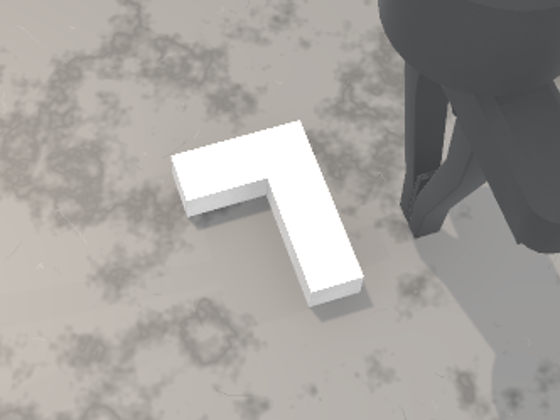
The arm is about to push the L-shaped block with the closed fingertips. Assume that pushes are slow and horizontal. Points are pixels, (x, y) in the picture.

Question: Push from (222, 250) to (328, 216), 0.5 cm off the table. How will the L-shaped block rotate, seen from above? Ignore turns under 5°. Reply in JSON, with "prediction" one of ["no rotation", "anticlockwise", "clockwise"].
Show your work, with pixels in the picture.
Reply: In the picture, it goes mostly right.
The center of mass is at (277, 200).
The push's line passes below the center of mass.
Pushing right, below the center of mass, turns it counterclockwise.
Answer: {"prediction": "anticlockwise"}
